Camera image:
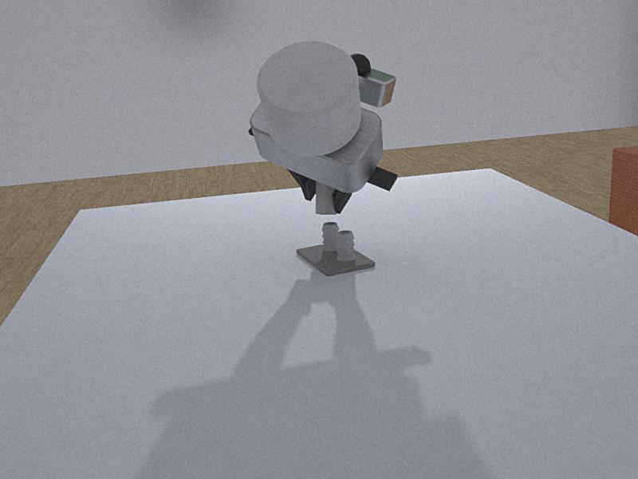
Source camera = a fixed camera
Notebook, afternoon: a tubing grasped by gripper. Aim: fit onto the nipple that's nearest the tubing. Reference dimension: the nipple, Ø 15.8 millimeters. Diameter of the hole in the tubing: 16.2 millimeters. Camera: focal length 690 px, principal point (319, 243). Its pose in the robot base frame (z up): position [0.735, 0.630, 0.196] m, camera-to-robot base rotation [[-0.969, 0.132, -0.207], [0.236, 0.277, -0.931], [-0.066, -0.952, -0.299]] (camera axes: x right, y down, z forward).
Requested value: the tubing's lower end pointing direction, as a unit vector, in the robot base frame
[0.12, 0.12, -0.98]

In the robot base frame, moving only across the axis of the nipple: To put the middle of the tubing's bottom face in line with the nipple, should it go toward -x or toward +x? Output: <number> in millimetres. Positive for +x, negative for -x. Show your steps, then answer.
Move to the right ≈ 2.7 mm, along [-0.97, 0.23, 0.00]
Move away from the viewer ≈ -7.5 mm, along [-0.23, -0.97, 0.00]
x: 2.7 × -0.97 + -7.5 × -0.23 = -0.9 mm
Answer: -0.9

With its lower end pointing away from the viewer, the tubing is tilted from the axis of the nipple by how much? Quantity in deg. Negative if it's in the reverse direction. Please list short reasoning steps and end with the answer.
If it were straight, the tubing would be seen about 75° from end-on
It's seen about 84° from end-on
Its rear end leans 84 - 75 = 9° away from the viewer, so its lower end points toward the viewer
Answer: -9

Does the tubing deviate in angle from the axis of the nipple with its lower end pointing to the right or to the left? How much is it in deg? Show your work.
Lower end at (326, 213)
20 mm back along its center line: (327, 191)
If it were straight, that would be at (325, 192)
The difference has a component of 2.0 px to the right
At about 1.12 px/mm, that's 2.0 / 1.12 = 1.8 mm
Its rear end leans asin(1.8 / 20) = 5° that way, so its lower end points to the left
Answer: Left, 5°

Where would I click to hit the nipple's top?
(330, 223)

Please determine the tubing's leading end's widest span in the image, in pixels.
22 px

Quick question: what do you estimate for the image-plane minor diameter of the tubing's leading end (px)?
2 px

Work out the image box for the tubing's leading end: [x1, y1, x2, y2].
[315, 212, 337, 214]

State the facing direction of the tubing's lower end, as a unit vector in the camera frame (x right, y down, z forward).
[-0.02, 0.99, 0.15]

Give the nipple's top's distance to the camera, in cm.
61.5 cm

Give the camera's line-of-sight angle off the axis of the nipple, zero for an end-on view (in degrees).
74°

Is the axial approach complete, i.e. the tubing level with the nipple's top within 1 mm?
No

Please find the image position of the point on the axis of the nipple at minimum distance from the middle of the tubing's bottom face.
(329, 215)

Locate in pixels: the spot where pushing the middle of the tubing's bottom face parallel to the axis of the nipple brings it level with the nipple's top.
(327, 221)
